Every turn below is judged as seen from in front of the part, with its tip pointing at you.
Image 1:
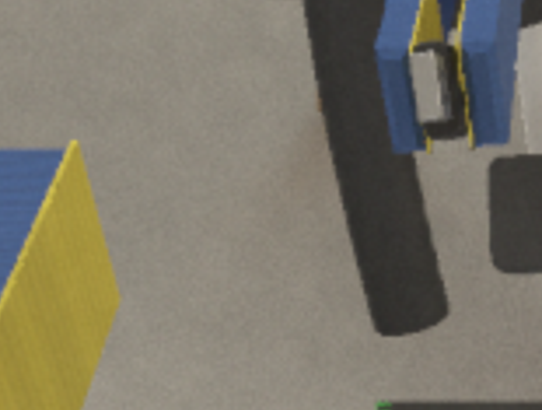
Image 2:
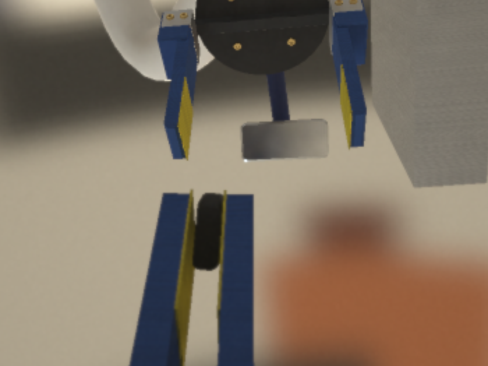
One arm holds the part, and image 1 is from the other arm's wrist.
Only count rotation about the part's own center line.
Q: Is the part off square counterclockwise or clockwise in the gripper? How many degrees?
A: 4.6° counterclockwise
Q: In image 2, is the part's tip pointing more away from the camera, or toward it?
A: away
